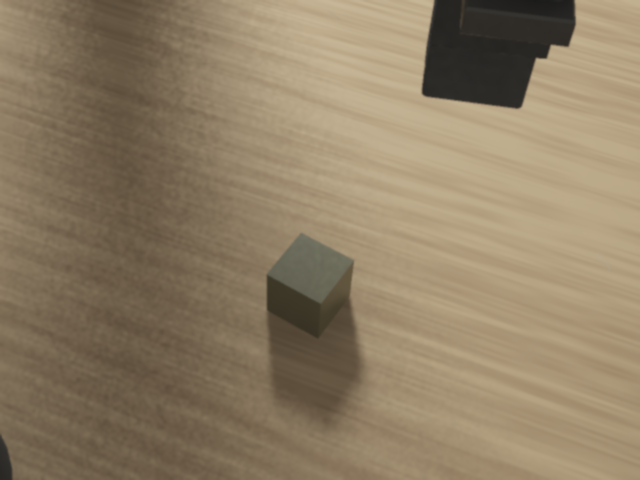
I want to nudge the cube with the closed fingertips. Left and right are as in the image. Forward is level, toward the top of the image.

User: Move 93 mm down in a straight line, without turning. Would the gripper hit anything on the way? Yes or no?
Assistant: No
